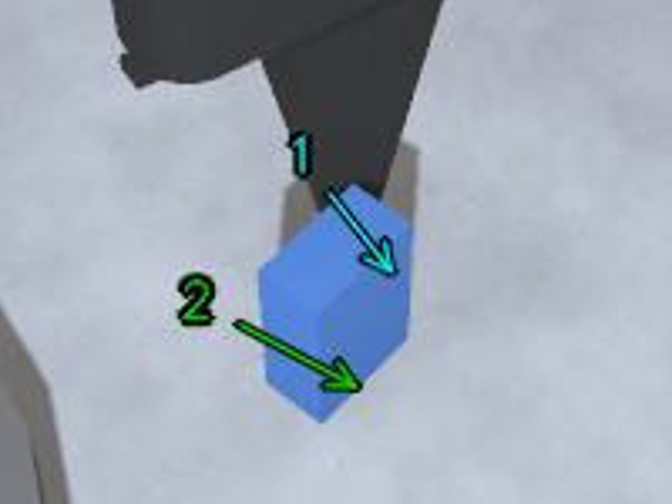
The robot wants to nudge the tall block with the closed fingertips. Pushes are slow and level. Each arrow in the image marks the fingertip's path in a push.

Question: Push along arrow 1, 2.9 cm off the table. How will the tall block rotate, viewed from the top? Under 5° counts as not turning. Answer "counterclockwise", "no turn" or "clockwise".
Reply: clockwise
